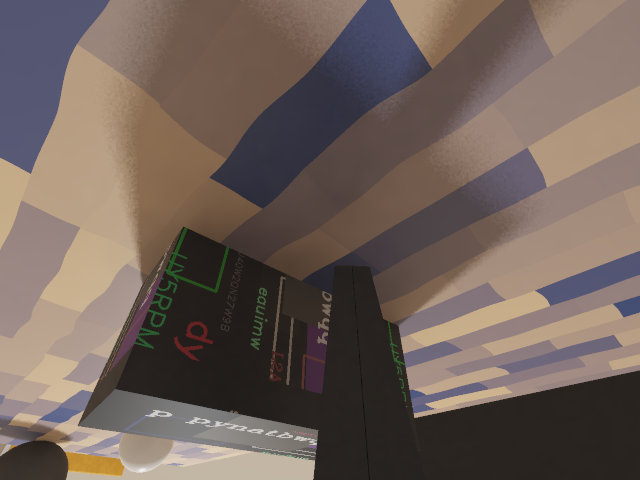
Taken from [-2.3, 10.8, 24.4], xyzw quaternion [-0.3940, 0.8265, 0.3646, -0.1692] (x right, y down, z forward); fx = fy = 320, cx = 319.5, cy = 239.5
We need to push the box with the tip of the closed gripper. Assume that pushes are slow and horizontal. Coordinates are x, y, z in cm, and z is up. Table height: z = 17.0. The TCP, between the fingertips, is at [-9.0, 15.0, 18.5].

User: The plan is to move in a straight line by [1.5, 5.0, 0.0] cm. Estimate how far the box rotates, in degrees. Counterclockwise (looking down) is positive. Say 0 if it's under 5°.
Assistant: 21
